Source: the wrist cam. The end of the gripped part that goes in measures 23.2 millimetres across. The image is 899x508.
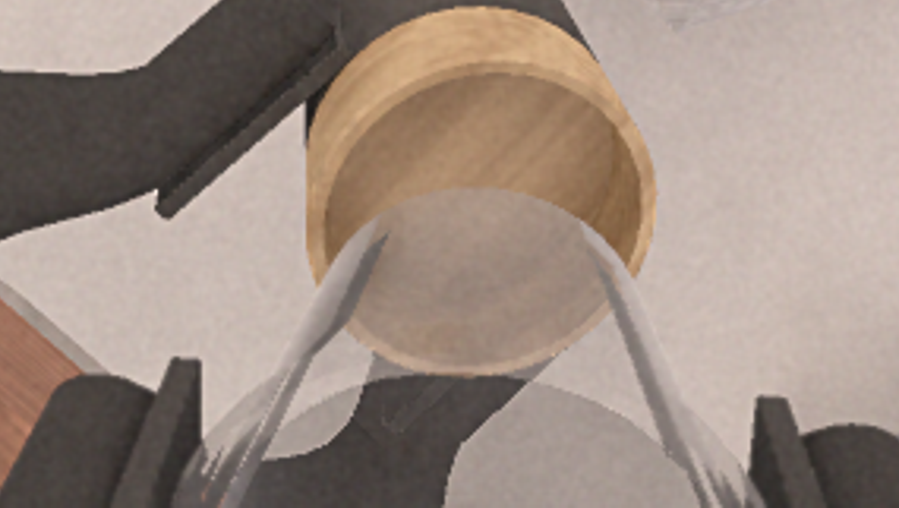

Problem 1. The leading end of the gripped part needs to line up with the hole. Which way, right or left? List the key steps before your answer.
Leading end at (479, 338), hole at (486, 223)
Gap along the axis ≈ 12.2 mm
Pushed straight in, it lands at (455, 230)
Its miss has a component of 31.9 px left
Scale that way ≈ 12.4 px/mm
Offset = 31.9 / 12.4 = 2.6 mm
Answer: right
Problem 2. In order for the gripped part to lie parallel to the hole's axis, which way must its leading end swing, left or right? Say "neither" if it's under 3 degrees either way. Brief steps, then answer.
Leading end at (479, 338)
10 mm back along its center line: (474, 456)
If it were straight, that would be at (506, 456)
The difference has a component of 31.5 px left
At about 16.68 px/mm, that's 31.5 / 16.68 = 1.9 mm
Its rear end leans asin(1.9 / 10) = 11° that way, so its leading end points right
Answer: left
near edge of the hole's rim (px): (450, 79)
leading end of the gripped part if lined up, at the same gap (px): (515, 329)
